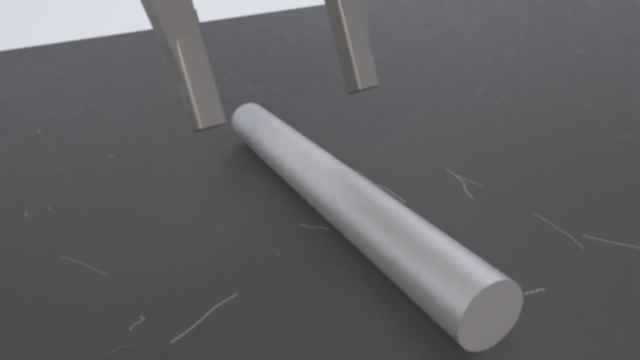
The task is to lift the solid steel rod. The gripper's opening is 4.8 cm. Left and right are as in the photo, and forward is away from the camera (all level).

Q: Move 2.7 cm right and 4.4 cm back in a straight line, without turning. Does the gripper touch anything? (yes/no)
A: no
